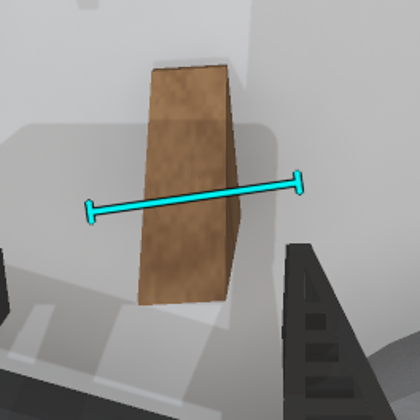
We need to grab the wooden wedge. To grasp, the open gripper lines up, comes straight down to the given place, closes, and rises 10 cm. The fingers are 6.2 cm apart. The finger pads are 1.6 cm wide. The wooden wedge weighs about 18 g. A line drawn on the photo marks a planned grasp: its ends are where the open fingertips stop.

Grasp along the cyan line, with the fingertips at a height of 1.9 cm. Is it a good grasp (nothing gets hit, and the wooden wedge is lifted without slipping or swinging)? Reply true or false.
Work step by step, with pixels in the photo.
Open fingertips: [90, 212] and [298, 182]
Way in: clear.
The fingers overlap it by 2.1 cm from their tips.
Width at the pads: 2.3 cm
Once gripped, the pads press on it head-on.
Weight: about 18 g
Center of mass: [193, 188], 0.2 cm horizontally from the middle of where it's gripped
The pads can hold that.
Answer: true
